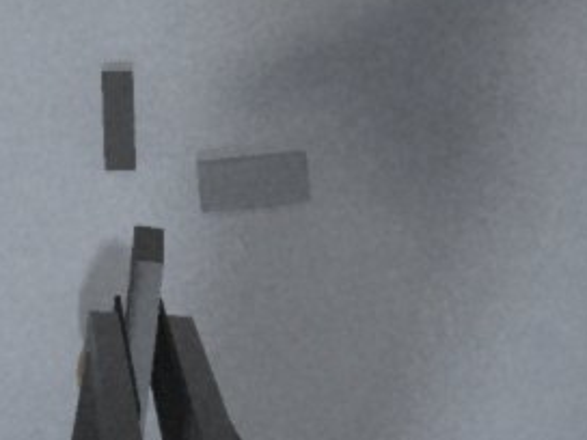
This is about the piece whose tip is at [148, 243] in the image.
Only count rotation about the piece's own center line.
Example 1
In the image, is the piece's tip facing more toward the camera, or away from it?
Toward
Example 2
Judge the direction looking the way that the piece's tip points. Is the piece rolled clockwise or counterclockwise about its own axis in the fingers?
Counterclockwise
